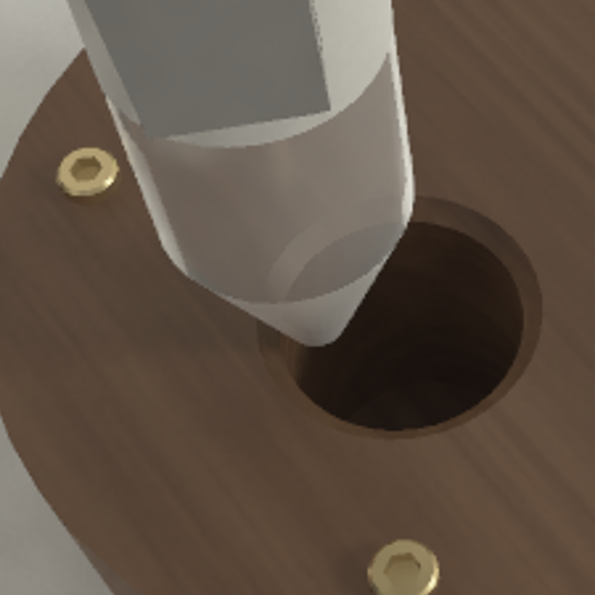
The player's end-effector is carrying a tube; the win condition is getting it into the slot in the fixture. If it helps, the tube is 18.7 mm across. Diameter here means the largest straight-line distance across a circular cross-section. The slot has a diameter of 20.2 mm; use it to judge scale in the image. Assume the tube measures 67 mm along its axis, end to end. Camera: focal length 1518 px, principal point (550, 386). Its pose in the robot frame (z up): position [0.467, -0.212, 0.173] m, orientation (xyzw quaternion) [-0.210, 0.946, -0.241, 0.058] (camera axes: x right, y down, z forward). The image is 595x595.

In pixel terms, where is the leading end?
(316, 322)

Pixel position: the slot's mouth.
(399, 311)

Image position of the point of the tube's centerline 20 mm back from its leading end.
(277, 167)

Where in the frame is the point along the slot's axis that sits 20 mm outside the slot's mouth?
(372, 162)

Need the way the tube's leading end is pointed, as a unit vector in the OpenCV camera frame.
[0.01, 0.51, 0.86]

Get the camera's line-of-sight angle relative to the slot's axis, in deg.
32.1°

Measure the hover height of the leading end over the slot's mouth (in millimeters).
0.2 mm

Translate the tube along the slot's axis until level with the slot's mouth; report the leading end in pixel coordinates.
(317, 323)

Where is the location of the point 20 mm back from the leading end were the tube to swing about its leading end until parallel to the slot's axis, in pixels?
(276, 173)

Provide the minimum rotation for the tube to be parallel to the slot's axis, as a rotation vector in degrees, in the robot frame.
[-2, -1, 0]

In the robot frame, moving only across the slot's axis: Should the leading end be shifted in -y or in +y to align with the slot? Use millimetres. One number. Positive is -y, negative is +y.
3.8

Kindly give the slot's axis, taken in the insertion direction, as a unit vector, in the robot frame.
[0.00, 0.00, -1.00]

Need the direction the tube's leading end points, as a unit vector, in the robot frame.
[-0.01, 0.03, -1.00]

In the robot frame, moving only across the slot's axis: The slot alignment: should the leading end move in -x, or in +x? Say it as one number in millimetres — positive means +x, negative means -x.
-5.6

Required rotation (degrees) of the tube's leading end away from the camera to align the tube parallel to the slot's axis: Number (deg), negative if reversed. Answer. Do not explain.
1.6

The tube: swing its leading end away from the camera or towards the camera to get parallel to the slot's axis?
away
